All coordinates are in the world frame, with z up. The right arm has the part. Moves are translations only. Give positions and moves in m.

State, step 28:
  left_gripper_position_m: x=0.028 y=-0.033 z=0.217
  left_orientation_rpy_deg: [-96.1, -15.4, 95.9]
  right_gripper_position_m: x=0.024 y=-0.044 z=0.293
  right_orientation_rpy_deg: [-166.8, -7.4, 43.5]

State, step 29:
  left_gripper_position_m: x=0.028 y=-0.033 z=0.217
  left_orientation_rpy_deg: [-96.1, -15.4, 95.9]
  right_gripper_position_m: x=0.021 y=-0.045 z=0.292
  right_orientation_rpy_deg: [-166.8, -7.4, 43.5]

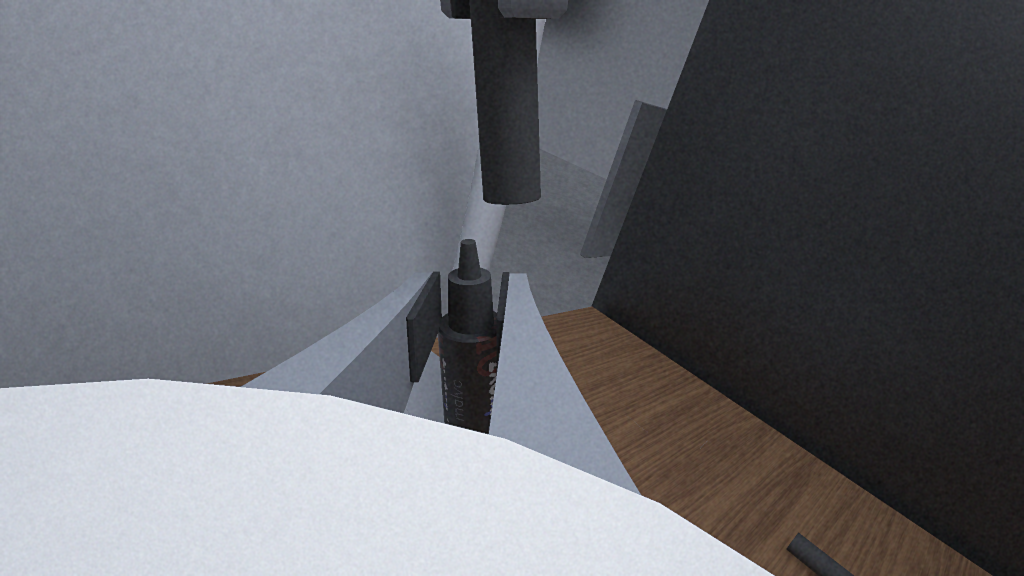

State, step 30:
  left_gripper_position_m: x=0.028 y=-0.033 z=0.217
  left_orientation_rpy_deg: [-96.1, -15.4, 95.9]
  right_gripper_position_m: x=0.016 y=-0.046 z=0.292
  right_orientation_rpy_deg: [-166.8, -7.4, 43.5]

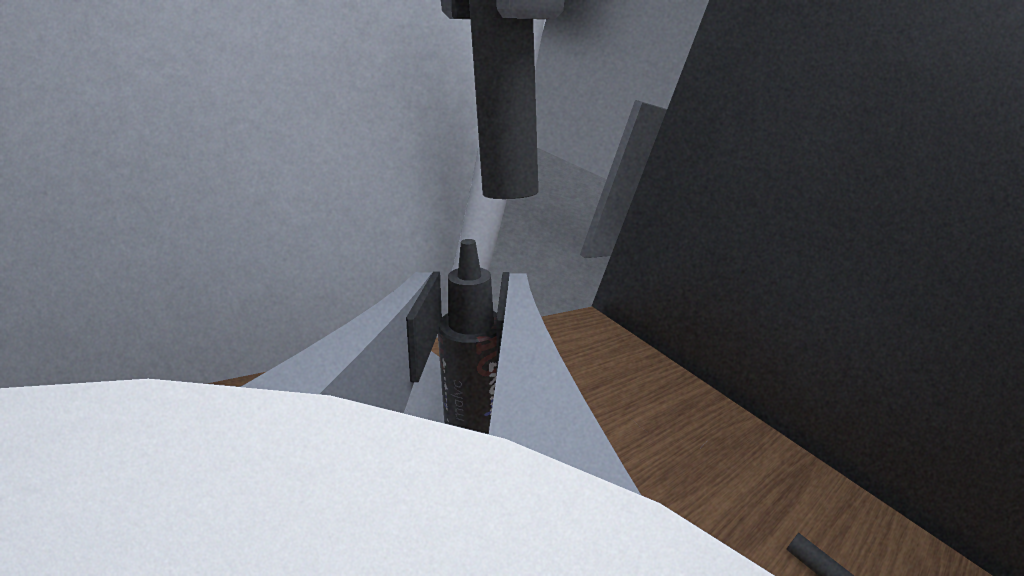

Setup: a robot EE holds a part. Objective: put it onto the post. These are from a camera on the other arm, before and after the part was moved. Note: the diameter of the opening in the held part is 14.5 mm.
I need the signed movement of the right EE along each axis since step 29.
x=-0.005 y=-0.001 z=0.000

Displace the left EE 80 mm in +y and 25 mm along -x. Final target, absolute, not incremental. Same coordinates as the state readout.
x=0.003 y=0.047 z=0.217
